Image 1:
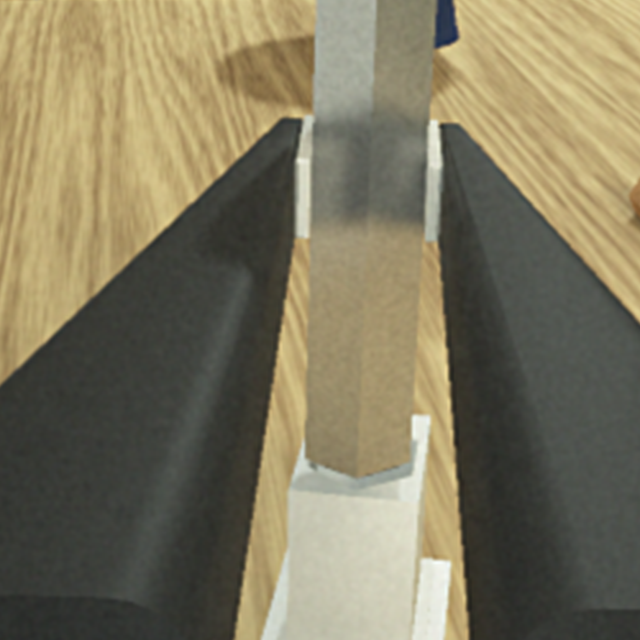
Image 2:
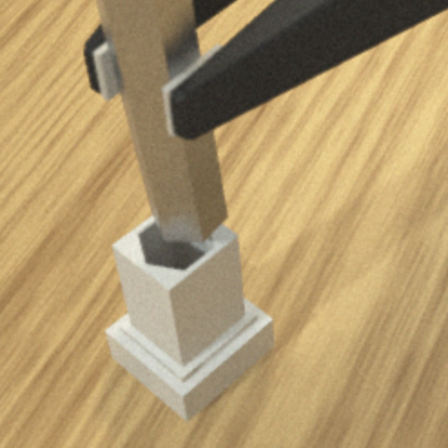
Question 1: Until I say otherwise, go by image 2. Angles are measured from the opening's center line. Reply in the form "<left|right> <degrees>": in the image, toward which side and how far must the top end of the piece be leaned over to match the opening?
right 3
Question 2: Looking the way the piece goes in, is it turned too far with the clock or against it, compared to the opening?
Against it
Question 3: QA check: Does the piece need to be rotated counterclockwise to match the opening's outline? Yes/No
No
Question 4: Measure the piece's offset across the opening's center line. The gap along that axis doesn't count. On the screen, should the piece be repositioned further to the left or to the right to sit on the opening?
It should be repositioned further to the left.
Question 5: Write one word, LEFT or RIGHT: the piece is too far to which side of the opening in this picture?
RIGHT
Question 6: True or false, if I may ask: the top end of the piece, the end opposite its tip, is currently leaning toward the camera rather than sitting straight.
True
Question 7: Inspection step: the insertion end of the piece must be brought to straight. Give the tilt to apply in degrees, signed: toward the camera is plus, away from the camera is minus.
2°
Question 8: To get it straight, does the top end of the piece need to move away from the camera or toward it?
Away
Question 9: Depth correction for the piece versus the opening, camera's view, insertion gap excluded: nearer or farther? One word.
nearer
